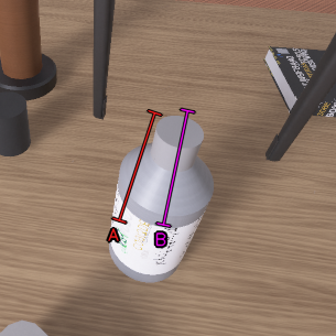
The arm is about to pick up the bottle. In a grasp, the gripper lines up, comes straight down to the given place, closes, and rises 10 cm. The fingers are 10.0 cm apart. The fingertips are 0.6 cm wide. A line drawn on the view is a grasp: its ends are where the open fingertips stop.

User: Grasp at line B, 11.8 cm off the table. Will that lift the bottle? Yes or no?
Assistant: Yes
